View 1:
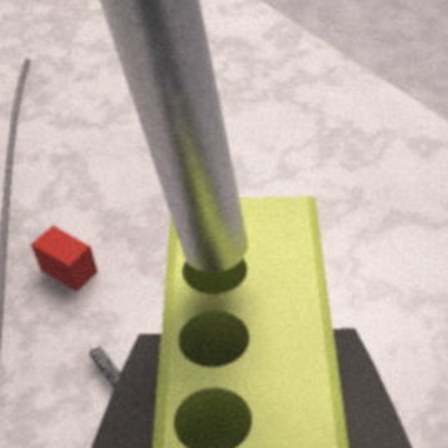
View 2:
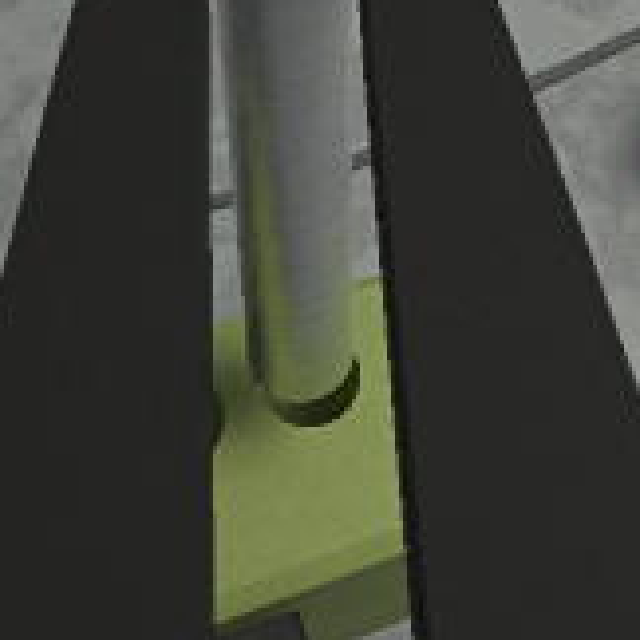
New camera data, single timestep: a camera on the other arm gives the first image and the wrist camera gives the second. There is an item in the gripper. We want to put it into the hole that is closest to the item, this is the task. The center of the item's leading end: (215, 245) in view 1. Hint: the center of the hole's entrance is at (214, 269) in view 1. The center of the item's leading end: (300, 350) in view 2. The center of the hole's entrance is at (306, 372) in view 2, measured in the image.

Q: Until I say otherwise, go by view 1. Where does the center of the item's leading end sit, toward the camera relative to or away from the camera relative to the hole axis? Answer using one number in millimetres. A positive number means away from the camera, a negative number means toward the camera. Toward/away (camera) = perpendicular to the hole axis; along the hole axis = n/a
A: -2.5
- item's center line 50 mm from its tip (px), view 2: (288, 106)
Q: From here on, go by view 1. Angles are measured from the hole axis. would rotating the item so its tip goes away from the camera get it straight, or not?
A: no
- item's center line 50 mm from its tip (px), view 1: (156, 22)
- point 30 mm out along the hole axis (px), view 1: (206, 153)
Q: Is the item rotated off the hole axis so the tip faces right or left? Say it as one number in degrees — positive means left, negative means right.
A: -7
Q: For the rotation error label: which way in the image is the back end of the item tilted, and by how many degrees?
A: Left, 7°
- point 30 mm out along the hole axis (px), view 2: (341, 259)
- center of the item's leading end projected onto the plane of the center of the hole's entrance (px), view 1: (217, 278)
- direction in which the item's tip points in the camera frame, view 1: [0.11, 0.56, 0.82]
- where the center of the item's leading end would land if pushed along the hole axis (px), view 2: (290, 383)
